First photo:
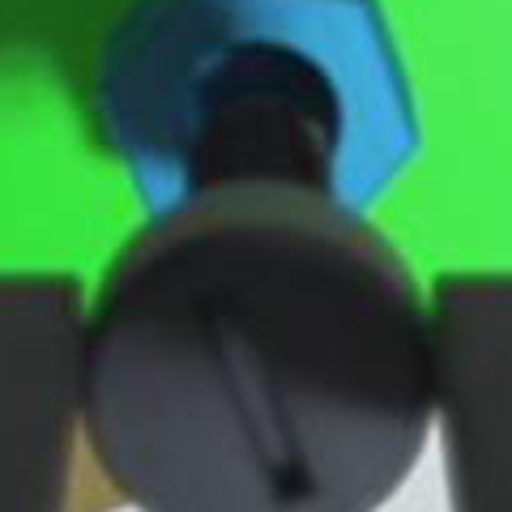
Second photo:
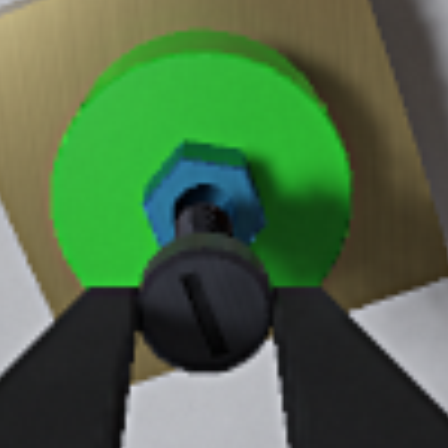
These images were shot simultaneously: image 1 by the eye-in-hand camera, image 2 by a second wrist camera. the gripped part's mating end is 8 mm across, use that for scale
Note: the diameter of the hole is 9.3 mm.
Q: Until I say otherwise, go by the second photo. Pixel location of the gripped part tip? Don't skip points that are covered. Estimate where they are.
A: [204, 229]

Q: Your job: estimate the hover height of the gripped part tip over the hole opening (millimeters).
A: 7.1

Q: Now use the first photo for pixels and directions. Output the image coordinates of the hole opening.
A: [259, 121]

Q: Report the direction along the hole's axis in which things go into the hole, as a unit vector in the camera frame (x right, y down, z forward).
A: [0.00, -0.37, 0.93]

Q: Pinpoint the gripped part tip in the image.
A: [259, 168]

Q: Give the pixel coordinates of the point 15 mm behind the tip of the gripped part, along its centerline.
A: [258, 274]

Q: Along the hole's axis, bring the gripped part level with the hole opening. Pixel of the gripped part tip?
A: [259, 125]

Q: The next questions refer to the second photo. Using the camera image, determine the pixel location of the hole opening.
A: [204, 215]

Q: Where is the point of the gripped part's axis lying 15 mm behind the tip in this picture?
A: [204, 269]

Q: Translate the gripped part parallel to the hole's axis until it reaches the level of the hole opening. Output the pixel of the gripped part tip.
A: [204, 213]

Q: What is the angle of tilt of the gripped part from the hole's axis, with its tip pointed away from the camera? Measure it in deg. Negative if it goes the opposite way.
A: 0

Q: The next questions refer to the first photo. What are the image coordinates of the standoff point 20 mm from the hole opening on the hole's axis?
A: [259, 253]
